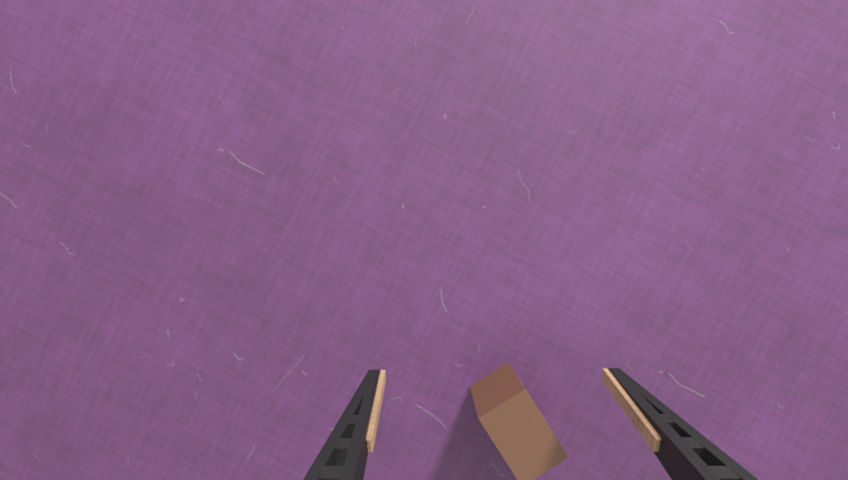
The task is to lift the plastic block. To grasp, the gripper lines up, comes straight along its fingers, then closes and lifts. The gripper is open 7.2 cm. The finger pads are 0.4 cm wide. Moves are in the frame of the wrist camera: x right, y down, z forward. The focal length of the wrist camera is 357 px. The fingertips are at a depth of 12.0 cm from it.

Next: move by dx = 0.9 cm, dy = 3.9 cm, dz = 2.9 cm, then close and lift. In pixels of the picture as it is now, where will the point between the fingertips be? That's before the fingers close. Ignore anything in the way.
(501, 441)

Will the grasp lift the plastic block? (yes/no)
no
